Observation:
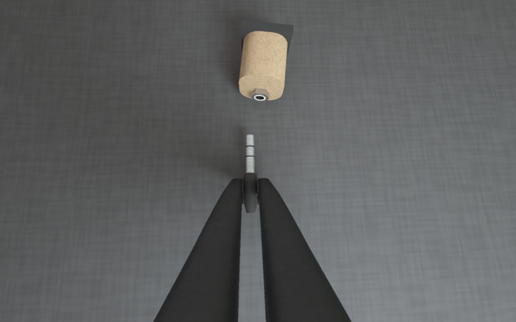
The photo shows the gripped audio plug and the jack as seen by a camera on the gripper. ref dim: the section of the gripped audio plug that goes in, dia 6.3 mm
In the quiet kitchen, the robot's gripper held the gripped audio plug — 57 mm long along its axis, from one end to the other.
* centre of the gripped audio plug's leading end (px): (249, 134)
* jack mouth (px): (259, 97)
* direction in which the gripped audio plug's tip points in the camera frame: [-0.02, -0.98, 0.19]
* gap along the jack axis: 28.7 mm
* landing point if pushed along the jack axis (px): (253, 99)
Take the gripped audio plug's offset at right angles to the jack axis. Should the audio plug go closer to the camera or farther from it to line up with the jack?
Closer
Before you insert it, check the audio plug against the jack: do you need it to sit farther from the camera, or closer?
Closer
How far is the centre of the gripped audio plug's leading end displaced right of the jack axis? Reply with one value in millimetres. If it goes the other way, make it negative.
-4.8
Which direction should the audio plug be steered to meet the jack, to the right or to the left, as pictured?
It should be steered to the right.
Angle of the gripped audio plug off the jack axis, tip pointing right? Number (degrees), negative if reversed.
-6
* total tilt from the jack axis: 6°
